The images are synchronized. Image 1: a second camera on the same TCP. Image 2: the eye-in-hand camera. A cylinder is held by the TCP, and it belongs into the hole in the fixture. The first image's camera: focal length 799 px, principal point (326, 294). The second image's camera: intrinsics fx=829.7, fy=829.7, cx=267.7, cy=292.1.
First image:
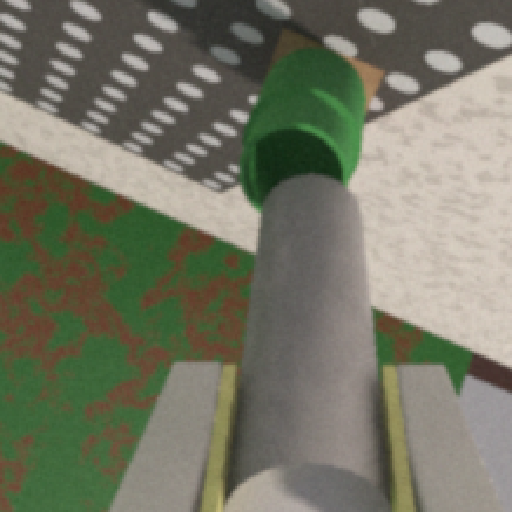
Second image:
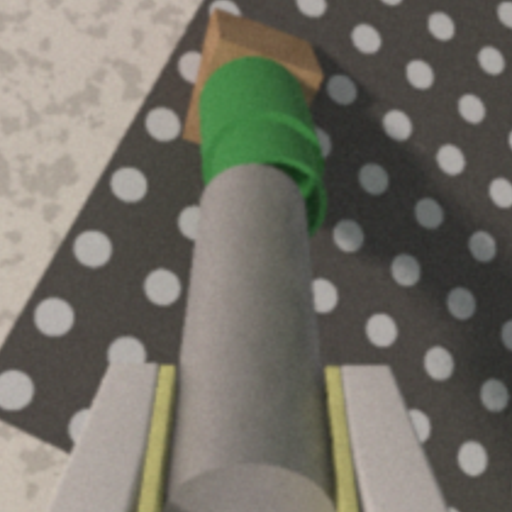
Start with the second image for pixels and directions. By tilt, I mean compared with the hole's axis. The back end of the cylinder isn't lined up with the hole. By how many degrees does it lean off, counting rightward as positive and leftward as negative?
-4°
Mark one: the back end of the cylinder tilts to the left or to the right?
left
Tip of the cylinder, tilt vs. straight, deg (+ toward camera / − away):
-3°
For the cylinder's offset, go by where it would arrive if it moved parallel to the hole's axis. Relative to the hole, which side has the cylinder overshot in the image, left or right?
Left
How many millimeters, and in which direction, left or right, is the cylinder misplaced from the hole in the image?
3.9 mm, left
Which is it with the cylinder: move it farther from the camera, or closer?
Move it farther from the camera, 5.9 mm.
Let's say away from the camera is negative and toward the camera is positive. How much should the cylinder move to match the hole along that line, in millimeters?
-5.9 mm
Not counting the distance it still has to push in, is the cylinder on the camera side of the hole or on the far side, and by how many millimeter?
On the camera side, 5.9 mm.
